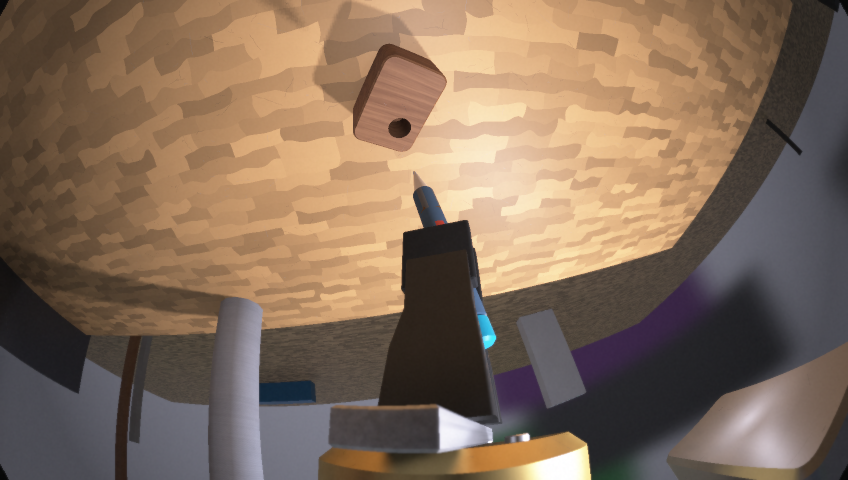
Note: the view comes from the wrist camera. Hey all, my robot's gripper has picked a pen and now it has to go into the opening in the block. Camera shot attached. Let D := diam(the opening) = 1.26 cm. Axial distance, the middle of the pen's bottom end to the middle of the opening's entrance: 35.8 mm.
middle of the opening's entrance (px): (399, 128)
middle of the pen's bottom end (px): (414, 171)
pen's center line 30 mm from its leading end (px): (430, 213)
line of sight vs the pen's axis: 35°
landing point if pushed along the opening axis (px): (403, 134)
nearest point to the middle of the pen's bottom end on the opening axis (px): (410, 164)
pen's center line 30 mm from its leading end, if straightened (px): (427, 216)

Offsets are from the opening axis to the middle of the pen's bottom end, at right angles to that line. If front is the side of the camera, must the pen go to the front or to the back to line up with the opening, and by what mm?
To the front, 4.7 mm.

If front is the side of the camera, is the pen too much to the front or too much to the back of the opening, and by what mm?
Too much to the back, 4.7 mm.

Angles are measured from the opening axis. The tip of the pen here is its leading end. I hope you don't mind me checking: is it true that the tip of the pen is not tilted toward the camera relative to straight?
Yes
